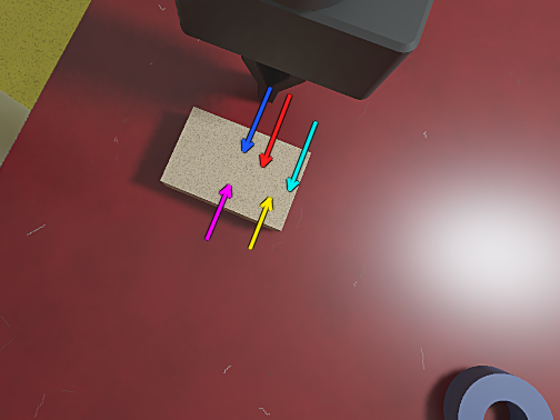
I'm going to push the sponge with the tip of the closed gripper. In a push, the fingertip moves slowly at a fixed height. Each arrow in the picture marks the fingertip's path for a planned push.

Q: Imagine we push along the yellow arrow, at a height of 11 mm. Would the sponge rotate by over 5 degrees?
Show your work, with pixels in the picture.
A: The push goes from (250, 247) to (269, 199).
In the picture, it goes mostly up.
The center of mass is at (235, 170).
The push's line passes right of the center of mass.
Pushing up, right of the center of mass, turns it counterclockwise.
Answer: Yes.
